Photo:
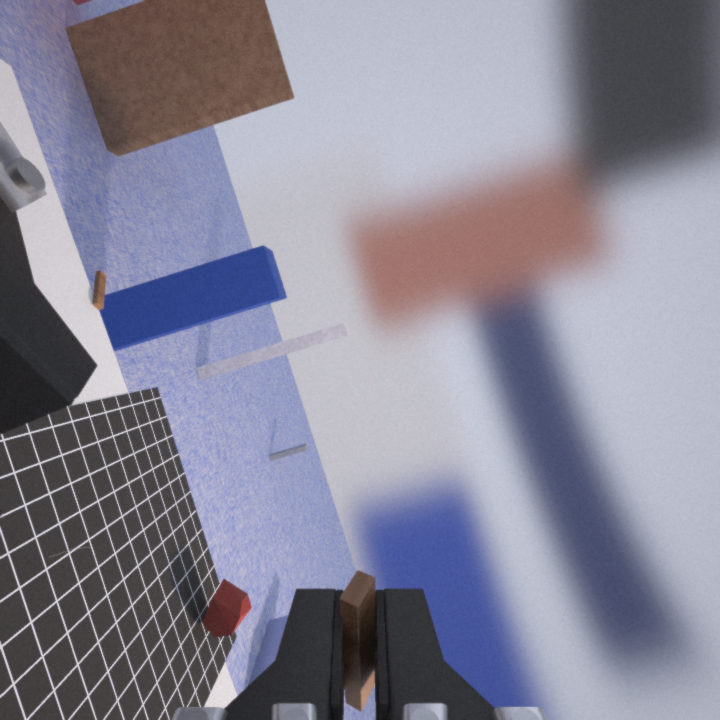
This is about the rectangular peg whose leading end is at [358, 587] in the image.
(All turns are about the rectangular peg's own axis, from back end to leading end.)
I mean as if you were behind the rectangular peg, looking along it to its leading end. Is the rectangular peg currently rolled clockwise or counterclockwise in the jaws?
Counterclockwise

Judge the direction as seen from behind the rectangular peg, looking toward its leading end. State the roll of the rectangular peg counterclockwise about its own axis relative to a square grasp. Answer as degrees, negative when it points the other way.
28
